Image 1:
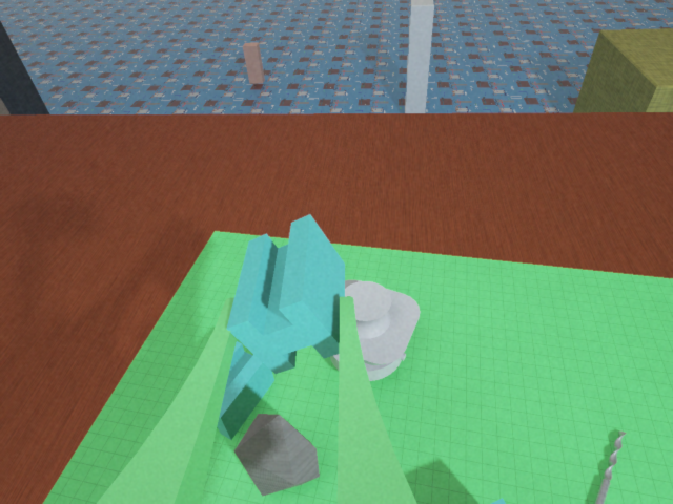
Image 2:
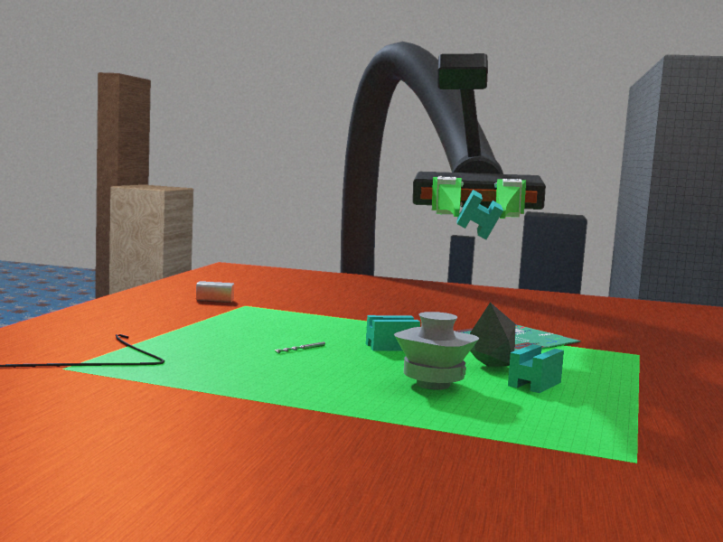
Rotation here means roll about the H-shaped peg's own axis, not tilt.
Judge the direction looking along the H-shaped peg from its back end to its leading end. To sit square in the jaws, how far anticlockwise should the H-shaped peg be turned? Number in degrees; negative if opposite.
-27
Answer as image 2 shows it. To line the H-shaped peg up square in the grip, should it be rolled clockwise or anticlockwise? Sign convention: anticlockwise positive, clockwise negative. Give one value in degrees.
27
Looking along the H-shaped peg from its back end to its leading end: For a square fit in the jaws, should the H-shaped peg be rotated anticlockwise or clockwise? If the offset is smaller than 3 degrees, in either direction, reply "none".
Clockwise
